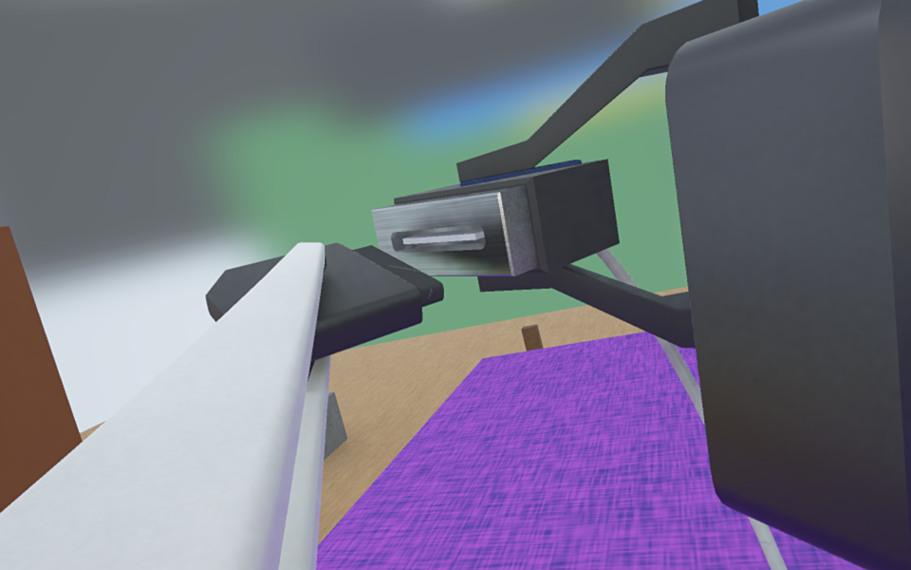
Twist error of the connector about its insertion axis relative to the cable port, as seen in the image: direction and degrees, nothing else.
clockwise 16°
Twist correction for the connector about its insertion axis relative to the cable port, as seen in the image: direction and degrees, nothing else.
counterclockwise 16°
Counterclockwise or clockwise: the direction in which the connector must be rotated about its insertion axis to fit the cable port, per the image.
counterclockwise
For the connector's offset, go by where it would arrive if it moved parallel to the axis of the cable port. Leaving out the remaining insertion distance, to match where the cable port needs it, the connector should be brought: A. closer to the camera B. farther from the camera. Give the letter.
A
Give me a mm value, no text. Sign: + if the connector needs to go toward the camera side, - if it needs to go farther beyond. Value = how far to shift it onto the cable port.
3.7
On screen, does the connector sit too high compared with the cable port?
No
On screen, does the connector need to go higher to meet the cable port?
Yes
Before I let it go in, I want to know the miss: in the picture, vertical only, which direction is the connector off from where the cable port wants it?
Down
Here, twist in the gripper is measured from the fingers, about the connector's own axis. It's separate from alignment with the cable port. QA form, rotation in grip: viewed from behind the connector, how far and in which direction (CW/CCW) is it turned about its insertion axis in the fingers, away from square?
3° CCW
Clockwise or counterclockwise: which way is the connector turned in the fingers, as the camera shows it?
counterclockwise
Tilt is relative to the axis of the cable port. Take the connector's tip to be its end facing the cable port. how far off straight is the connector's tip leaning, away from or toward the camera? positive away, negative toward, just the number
-9°
